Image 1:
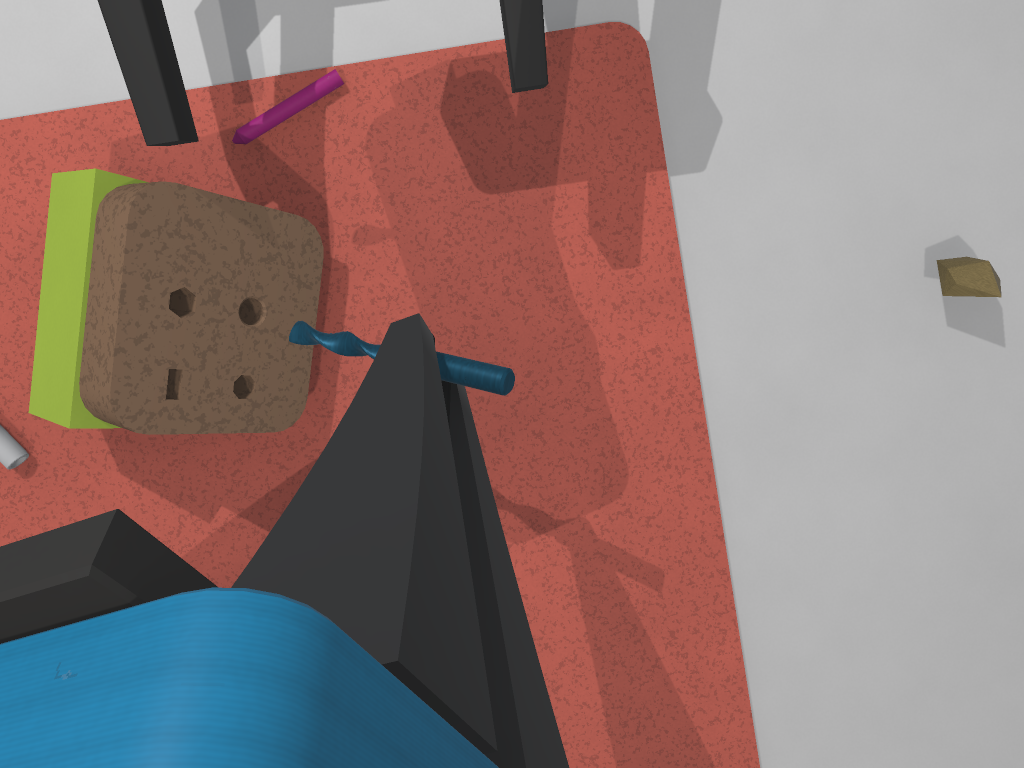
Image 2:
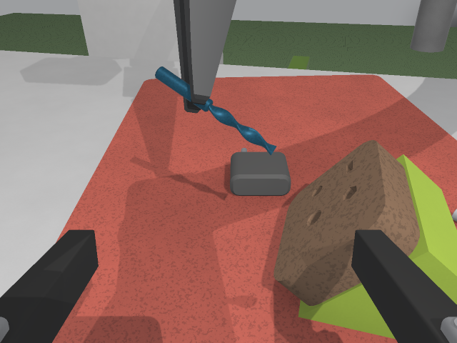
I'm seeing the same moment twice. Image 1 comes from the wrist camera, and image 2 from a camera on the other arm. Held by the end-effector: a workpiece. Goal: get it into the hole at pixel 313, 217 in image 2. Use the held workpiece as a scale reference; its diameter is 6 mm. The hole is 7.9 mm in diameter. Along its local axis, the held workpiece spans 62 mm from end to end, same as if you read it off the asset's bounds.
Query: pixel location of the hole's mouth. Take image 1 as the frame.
x=252, y=311
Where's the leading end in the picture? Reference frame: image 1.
x=295, y=331
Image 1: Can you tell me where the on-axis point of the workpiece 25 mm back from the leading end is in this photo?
x=372, y=349
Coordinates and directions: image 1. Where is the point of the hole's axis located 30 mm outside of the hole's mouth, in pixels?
x=317, y=319
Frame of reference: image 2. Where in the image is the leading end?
x=273, y=150
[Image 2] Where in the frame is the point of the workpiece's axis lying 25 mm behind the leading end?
x=227, y=118
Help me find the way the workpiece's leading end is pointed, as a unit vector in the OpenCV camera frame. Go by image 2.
[0.82, 0.57, -0.02]
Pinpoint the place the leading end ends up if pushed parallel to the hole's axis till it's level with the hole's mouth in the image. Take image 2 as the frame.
x=331, y=200
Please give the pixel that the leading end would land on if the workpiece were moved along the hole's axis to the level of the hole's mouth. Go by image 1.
x=217, y=320
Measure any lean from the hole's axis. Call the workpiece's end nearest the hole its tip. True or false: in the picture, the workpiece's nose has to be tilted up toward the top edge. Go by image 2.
False
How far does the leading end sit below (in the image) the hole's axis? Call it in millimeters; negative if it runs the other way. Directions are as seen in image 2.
-11.1
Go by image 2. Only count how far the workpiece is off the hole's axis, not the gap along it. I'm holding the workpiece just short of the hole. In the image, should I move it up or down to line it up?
down
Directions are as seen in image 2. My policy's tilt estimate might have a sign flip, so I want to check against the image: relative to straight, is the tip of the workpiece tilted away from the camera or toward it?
The tip is tilted toward the camera.
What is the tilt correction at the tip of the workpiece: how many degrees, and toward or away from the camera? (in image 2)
9° away from the camera
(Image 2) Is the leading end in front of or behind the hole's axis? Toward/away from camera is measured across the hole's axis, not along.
In front
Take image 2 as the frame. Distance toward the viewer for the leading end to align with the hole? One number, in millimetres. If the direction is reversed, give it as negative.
-2.0
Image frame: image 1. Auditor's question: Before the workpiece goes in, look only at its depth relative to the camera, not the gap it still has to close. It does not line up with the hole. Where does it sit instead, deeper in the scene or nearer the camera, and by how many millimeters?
Nearer the camera, 10.7 mm
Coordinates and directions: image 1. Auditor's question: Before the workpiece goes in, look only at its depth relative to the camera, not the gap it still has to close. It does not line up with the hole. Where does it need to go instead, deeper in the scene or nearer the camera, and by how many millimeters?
Deeper in the scene, 10.7 mm
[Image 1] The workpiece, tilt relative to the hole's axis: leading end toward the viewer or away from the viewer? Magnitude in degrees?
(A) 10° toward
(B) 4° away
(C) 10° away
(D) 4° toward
A
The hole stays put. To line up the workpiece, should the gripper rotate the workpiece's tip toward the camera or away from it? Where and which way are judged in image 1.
Rotate the tip 10° away from the camera.
